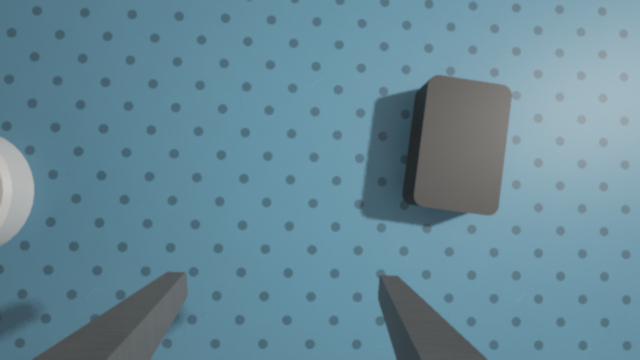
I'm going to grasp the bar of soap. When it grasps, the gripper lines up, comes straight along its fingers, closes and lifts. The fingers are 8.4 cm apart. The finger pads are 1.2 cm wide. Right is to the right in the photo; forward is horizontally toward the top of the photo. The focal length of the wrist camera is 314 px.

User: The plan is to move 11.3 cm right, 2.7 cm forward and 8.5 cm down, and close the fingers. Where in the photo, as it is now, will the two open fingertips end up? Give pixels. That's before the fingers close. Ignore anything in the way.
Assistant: (392, 209) and (505, 211)

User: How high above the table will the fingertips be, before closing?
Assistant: 0.9 cm

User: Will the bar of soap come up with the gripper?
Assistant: No

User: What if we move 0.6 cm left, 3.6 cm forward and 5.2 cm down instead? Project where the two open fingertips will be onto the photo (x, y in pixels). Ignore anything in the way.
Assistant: (212, 198) and (350, 201)

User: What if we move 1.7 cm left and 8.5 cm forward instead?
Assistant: (150, 89) and (339, 96)

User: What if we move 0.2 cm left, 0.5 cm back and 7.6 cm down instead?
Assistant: (227, 256) and (351, 258)

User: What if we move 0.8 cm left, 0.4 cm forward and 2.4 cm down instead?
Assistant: (188, 261) and (352, 264)

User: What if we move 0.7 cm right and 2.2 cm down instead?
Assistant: (217, 270) and (382, 273)

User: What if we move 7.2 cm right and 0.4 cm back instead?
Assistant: (351, 289) and (536, 292)

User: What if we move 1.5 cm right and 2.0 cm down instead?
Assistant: (232, 271) and (398, 273)
